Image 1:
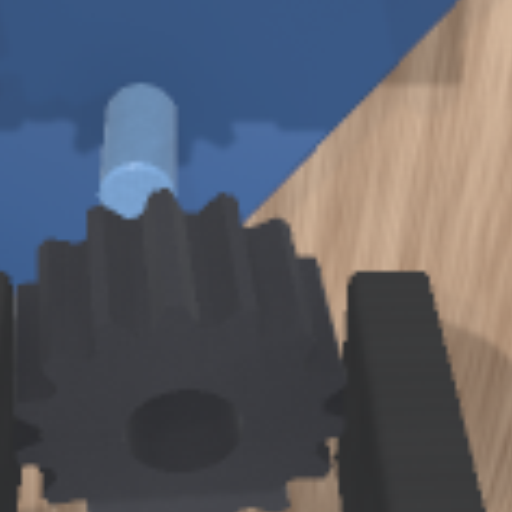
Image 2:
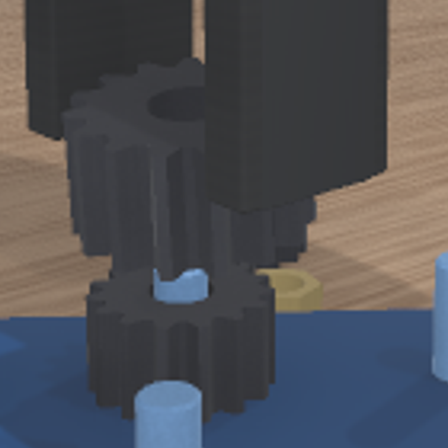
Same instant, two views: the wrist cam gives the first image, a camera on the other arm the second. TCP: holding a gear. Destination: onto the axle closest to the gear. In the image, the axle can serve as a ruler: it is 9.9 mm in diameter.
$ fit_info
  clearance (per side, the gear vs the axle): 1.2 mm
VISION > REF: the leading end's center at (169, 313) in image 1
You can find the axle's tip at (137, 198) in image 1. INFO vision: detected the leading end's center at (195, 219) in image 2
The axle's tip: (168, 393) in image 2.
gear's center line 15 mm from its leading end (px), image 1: (181, 410)
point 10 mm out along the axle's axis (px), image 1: (134, 241)
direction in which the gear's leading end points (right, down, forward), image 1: [-0.08, -0.52, 0.85]
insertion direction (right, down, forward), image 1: [0.01, -0.41, 0.91]
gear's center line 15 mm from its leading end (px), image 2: (190, 123)
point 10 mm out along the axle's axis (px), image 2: (167, 330)
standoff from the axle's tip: 28.0 mm
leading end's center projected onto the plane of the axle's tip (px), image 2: (197, 399)
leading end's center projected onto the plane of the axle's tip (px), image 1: (171, 185)
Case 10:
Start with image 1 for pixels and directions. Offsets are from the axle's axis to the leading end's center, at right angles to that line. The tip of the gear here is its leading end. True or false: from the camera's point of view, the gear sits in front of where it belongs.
True
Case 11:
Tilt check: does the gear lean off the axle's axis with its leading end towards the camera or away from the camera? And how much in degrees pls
towards, 6.5°
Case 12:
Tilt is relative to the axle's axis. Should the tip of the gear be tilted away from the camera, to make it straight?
Yes
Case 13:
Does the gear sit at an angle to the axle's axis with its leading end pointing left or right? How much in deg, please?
left, 5.2°
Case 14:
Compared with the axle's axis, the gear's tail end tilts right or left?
right
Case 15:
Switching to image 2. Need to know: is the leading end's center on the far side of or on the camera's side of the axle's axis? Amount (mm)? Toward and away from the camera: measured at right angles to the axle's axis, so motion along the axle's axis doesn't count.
camera's side, 2.3 mm
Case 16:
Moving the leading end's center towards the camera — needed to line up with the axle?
no
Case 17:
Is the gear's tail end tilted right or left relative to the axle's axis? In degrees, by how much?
left, 2.3°
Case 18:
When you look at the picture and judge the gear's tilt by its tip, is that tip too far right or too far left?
The tip is too far right.
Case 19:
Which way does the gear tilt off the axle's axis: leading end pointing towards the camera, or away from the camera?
away
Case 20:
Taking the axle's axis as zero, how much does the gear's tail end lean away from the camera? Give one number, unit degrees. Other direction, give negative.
-8.0
